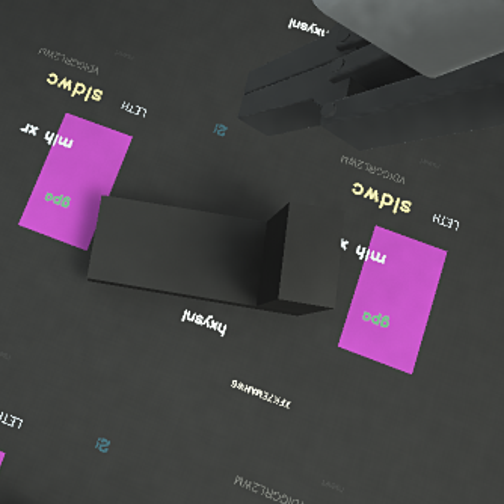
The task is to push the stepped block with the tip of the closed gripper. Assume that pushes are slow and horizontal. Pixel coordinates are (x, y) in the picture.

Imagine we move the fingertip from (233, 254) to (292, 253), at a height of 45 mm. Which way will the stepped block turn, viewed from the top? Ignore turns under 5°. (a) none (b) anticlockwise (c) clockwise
a

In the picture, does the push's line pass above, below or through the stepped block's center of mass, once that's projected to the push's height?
Through it

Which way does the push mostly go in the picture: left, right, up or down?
right
